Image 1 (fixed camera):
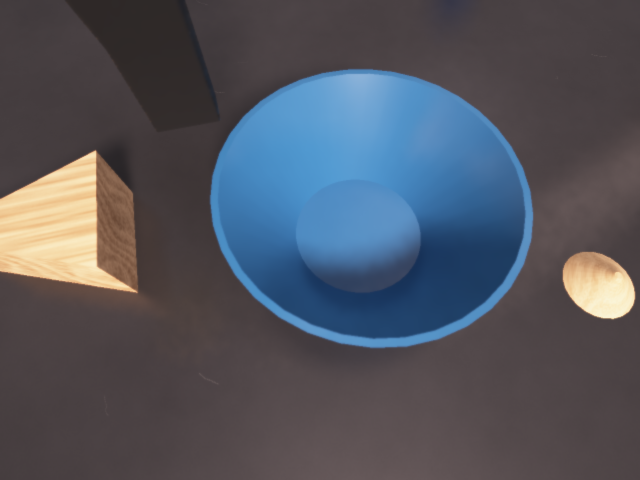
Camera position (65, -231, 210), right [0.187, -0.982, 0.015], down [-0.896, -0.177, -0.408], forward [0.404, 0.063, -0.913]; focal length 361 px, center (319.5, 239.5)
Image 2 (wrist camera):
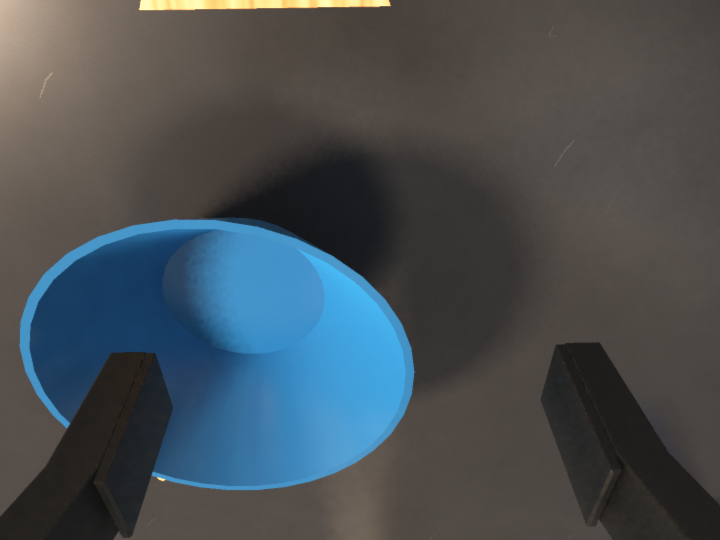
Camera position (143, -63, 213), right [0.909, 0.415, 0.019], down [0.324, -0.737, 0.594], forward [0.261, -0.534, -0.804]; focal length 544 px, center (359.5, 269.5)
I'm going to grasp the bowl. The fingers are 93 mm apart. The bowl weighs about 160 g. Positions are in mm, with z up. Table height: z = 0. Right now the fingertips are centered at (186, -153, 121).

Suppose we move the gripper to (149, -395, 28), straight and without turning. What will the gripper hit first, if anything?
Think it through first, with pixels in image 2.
Path of the gripper's tip: (356, 376) to (132, 498)
Height above the table: 121 mm to 28 mm
After 174 mm, a finger hits the bowl at (273, 486).
Answer: The bowl
